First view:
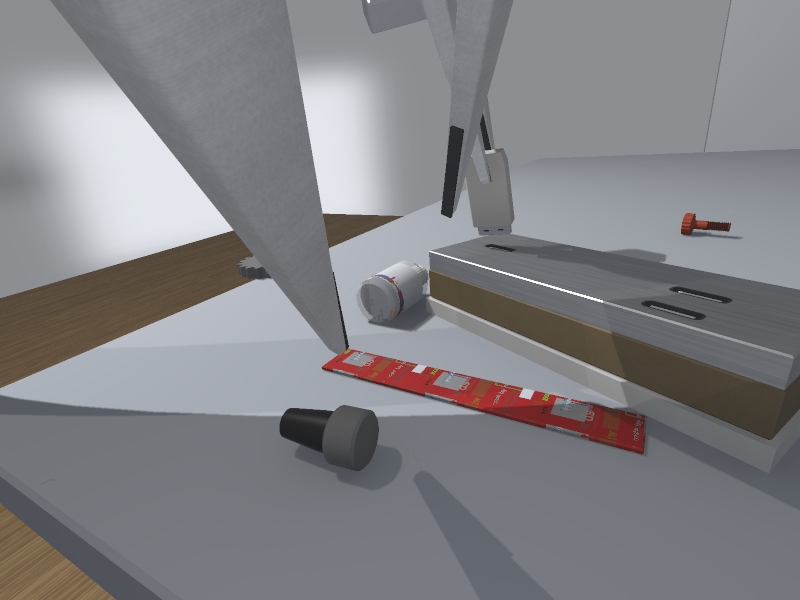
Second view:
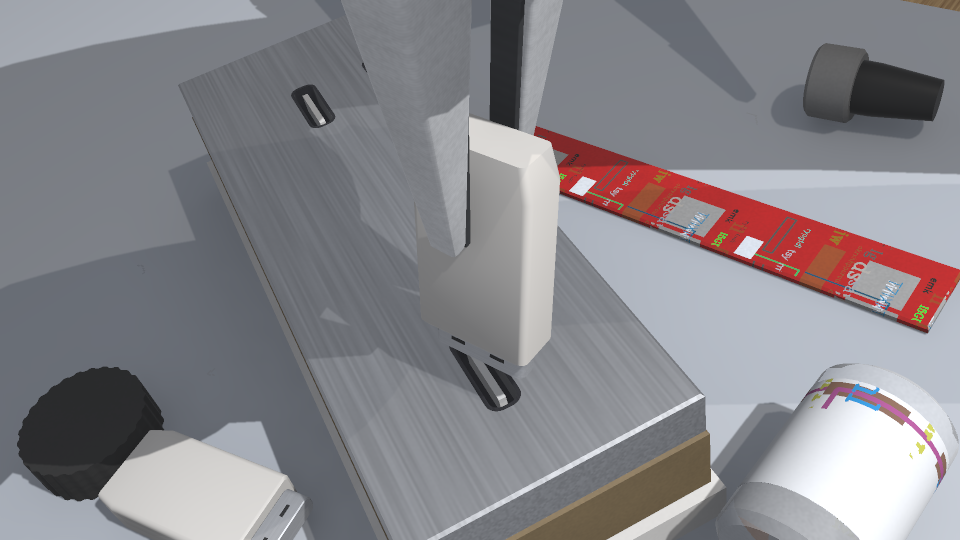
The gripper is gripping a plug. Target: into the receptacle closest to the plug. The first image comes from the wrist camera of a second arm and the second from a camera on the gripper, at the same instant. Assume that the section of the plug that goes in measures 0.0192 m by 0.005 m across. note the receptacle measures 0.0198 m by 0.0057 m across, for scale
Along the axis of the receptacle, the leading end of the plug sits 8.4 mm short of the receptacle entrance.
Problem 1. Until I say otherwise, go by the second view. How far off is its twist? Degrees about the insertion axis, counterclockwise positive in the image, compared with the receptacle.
+31
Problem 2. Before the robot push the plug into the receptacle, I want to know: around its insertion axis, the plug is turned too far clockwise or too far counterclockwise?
Too far counterclockwise
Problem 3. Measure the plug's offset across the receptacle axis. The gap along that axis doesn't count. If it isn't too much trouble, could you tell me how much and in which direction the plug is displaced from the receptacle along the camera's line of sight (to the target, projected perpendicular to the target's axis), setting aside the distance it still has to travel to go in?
3.3 mm toward the camera
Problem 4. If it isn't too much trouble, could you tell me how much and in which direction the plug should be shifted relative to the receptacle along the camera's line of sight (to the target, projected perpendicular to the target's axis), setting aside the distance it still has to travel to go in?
3.3 mm away from the camera
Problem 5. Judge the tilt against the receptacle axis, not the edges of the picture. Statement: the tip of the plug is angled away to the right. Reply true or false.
false
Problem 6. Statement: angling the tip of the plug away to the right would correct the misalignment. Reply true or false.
true
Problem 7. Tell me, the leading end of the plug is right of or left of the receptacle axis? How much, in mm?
right, 1.1 mm
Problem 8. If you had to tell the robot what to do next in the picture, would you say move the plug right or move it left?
I'd say move it left.
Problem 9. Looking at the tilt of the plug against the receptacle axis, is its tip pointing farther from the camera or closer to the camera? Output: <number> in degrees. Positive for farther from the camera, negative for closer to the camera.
-3
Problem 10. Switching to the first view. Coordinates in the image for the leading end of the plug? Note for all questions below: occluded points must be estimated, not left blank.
[495, 233]
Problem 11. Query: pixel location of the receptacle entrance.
[499, 247]
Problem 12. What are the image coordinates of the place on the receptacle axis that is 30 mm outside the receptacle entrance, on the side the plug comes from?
[500, 196]
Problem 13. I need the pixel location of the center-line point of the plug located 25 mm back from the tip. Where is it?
[489, 191]
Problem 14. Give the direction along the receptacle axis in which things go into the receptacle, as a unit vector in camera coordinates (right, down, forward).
[0.08, 0.92, 0.37]
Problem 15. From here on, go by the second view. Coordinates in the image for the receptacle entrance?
[483, 368]
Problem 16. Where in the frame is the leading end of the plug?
[485, 352]
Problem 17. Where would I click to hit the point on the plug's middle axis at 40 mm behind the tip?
[484, 172]
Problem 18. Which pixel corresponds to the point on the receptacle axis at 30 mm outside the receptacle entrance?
[452, 261]
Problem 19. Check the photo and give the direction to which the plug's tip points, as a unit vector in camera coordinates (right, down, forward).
[0.01, 0.76, 0.65]
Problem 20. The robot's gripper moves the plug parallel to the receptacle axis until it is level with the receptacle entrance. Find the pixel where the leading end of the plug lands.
[493, 380]
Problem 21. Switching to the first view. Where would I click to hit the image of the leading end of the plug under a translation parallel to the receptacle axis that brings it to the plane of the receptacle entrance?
[495, 247]
